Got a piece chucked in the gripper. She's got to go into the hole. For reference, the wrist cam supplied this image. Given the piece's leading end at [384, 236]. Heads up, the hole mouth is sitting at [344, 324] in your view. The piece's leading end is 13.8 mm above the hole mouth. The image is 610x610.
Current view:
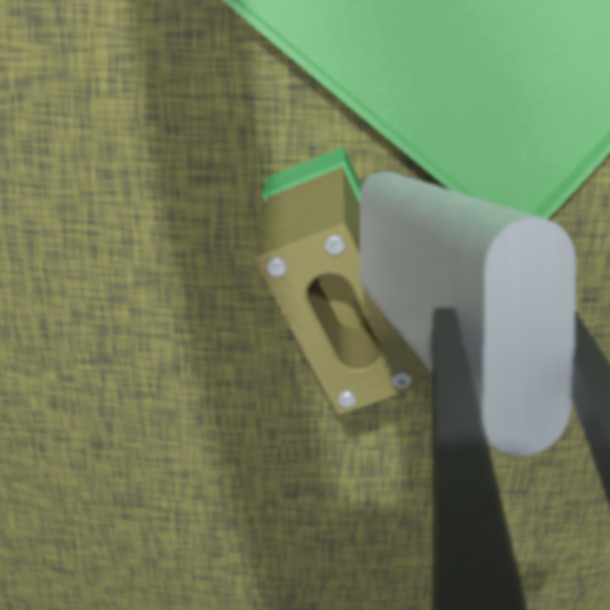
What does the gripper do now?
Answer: Swing the piece's tail end 8 degrees to the left and 15 degrees away from the viewer, pivoting on its tip. Twist it 24 degrees anticlockwise, as seen from its tail end. Move the piece 14.4 mm to the left and 37.1 mm away from the viewer. Then slide it straight in.
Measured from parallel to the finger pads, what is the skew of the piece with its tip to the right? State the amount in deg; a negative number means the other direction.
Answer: -7
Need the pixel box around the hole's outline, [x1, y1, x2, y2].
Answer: [307, 275, 380, 370]
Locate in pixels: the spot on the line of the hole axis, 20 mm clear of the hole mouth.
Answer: [345, 356]
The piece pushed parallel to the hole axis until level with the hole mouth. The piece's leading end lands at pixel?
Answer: [382, 218]
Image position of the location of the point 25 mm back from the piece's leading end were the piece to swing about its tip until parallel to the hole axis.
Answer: [390, 273]
